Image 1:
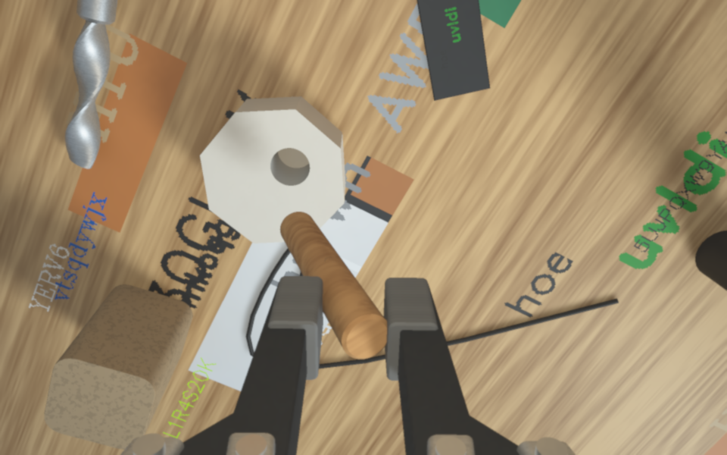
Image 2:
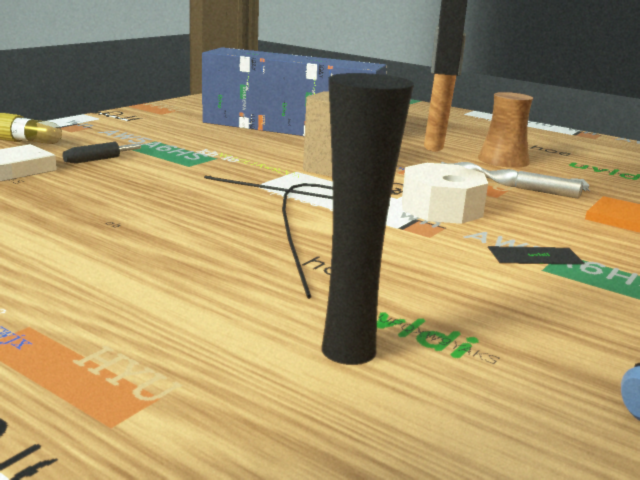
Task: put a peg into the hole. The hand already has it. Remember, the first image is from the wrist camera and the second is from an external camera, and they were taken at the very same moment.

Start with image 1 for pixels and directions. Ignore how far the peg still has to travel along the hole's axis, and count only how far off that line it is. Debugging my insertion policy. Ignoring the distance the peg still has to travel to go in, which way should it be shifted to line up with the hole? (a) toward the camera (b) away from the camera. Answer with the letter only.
a
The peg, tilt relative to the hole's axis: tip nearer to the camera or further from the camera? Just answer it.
Further
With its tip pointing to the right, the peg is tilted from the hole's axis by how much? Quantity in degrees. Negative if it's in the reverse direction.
-17
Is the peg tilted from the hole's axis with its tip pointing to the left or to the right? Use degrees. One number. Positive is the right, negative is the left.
-17
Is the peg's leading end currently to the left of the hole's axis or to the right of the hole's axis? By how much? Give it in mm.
Right, 7.5 mm
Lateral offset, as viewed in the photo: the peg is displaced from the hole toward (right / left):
Right
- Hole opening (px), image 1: (290, 167)
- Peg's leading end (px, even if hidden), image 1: (297, 227)
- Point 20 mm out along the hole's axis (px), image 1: (283, 187)
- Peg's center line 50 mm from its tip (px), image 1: (344, 302)
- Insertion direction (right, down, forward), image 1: [-0.01, -0.41, 0.91]
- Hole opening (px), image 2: (453, 178)
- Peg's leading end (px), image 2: (433, 146)
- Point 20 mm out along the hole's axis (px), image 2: (458, 145)
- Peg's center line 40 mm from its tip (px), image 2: (443, 84)
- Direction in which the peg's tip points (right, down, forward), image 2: [-0.03, 0.76, 0.65]
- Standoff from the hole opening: 18.7 mm
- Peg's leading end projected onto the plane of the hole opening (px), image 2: (429, 178)
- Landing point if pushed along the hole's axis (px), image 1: (302, 205)
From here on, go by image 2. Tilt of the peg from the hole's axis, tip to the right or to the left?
Left
